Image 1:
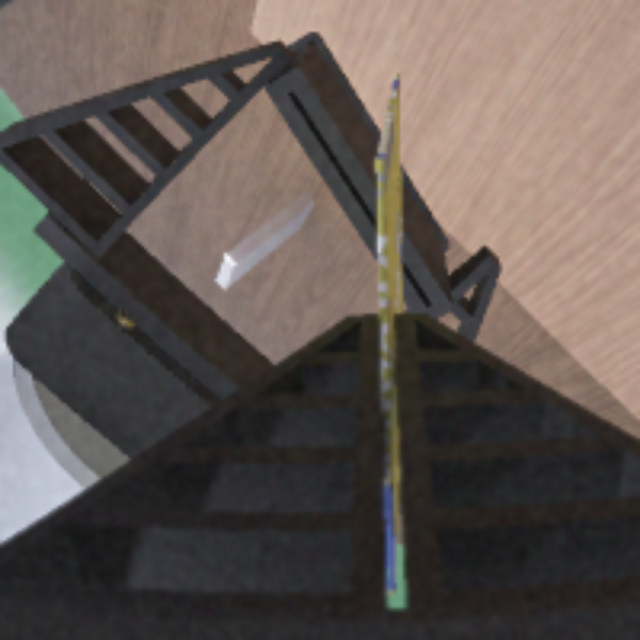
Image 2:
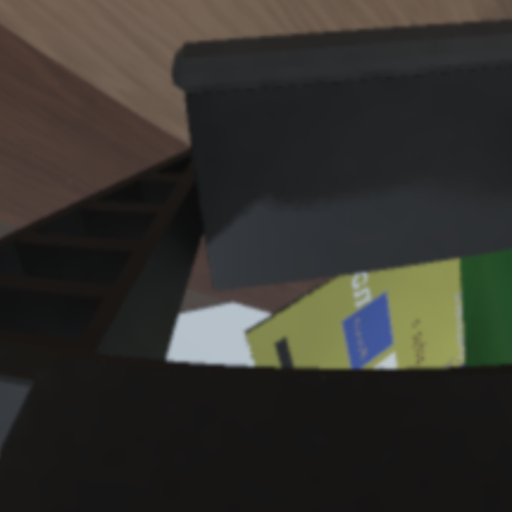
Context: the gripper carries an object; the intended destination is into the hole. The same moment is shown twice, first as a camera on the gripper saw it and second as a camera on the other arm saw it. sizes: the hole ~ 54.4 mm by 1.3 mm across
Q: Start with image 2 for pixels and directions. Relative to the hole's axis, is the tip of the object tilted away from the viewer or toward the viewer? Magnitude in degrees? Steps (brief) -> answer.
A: Tip at (360, 260)
20 mm back along its center line: (371, 334)
If it were straight, that would be at (363, 337)
The difference has a component of 2.6 px away from the viewer
At about 3.23 px/mm, that's 2.6 / 3.23 = 0.8 mm
Its tail end leans asin(0.8 / 20) = 2° that way, so its tip points toward the viewer
Answer: Toward, 2°

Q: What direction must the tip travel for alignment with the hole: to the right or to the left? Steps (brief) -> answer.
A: Tip at (360, 260), hole at (385, 255)
Gap along the axis ≈ 5.2 mm
Pushed straight in, it lands at (359, 237)
Its miss has a component of 25.5 px to the left
Scale that way ≈ 5.51 px/mm
Offset = 25.5 / 5.51 = 4.6 mm
Answer: Right

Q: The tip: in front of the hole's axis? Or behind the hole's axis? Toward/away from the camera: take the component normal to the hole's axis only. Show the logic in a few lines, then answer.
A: Image 2: tip at (360, 260), hole at (385, 255)
Image 1: tip at (399, 209), hole at (362, 203)
Let g be the gap along the axis, d the offset away from image 2's camera, and s the offset to the right in image 2
s ≈ -4.6 mm
In image 2 it looks 0.8 mm out along the axis: 0.81 g - 0.58 d - 0.01 s = 0.8
In image 1 it looks 7.4 mm across the axis (right is positive): 0.67 d - 0.74 s = 7.4
Solving: g = 5.2 mm, d = 6.0 mm
Answer: Behind

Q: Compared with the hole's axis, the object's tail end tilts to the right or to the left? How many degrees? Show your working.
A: Tip at (360, 260)
20 mm back along its center line: (371, 334)
If it were straight, that would be at (363, 337)
The difference has a component of 8.4 px to the right
At about 4.88 px/mm, that's 8.4 / 4.88 = 1.7 mm
Its tail end leans asin(1.7 / 20) = 5° that way, so its tip points to the left
Answer: Right, 5°

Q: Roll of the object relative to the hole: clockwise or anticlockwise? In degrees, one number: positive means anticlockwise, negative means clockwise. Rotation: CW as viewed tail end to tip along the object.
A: -30

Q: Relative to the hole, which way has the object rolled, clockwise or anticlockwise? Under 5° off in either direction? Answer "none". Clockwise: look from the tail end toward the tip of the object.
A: Clockwise
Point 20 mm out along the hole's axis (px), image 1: (359, 239)
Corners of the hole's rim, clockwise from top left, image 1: (290, 97), (295, 94), (430, 301), (424, 304)
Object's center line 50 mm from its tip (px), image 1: (393, 292)
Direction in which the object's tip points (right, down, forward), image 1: [-0.03, -0.19, 0.98]
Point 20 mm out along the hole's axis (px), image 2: (386, 338)
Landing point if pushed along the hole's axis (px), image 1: (398, 201)

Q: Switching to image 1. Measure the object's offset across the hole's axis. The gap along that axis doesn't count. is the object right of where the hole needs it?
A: yes

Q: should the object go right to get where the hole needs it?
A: no
